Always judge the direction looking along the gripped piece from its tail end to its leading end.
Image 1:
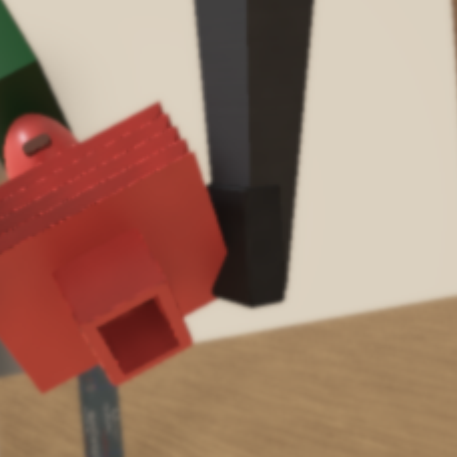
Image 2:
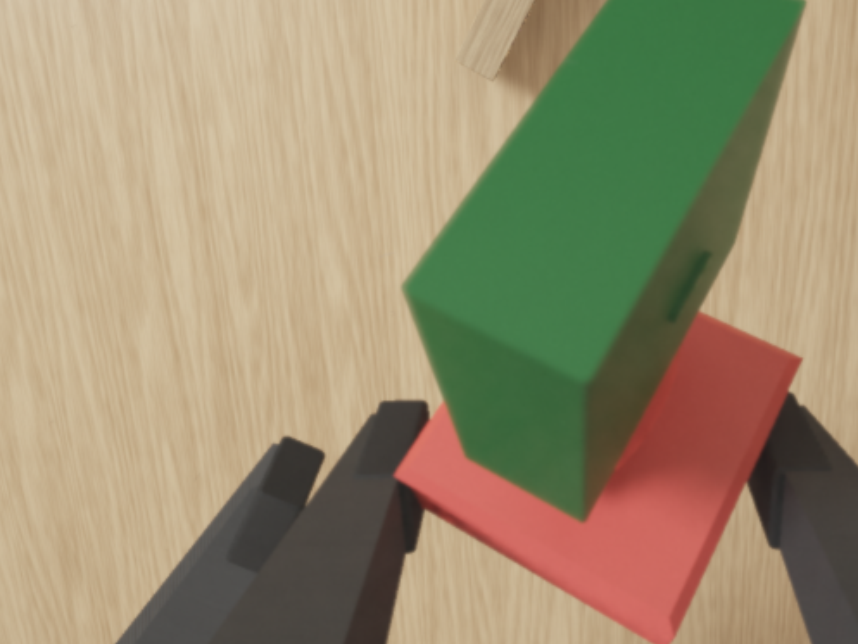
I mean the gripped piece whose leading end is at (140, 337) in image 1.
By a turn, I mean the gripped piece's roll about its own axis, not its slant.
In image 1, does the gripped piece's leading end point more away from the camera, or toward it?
toward

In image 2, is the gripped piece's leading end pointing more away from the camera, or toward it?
away

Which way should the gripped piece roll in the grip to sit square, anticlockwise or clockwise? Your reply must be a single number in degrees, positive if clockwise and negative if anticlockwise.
-30.1
